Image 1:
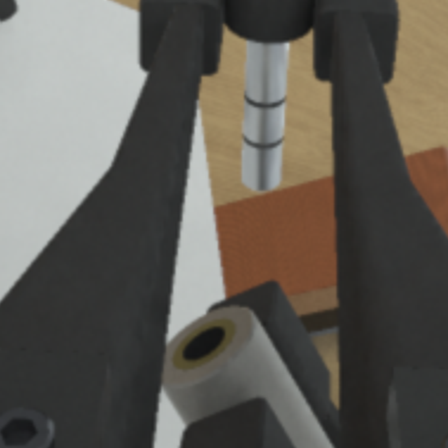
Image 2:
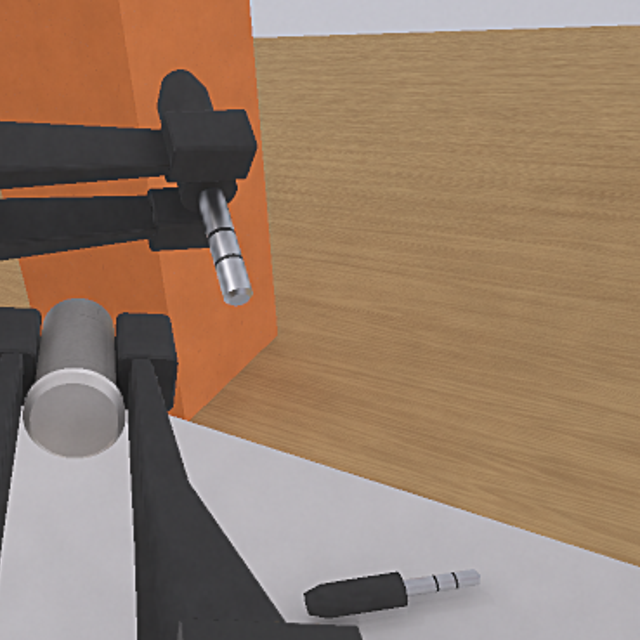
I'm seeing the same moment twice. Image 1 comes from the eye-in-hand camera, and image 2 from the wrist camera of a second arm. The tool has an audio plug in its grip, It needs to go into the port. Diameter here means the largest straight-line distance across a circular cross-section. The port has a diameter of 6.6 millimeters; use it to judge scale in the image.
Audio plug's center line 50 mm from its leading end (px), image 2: (191, 132)
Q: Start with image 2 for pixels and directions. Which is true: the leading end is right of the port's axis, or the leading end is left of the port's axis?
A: Right
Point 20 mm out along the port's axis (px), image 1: (131, 224)
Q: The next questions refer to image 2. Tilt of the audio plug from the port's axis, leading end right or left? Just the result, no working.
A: Right
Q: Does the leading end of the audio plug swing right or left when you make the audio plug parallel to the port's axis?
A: Left
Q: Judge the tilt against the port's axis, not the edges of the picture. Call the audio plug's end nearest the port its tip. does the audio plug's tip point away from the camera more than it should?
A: yes
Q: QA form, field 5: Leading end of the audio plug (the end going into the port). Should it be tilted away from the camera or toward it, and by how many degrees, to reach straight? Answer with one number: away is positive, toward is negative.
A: -32°
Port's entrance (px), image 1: (204, 343)
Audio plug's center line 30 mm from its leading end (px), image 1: (268, 20)
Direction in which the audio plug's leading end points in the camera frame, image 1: [-0.05, 0.88, 0.47]
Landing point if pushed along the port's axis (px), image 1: (269, 198)
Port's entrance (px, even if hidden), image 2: (78, 329)
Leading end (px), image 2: (239, 299)
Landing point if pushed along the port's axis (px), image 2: (241, 305)
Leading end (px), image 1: (260, 183)
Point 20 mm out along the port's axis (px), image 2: (79, 291)
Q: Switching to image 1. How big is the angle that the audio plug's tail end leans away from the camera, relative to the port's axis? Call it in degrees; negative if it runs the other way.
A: -21
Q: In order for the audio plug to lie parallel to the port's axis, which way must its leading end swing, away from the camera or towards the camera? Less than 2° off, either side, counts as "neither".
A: Towards
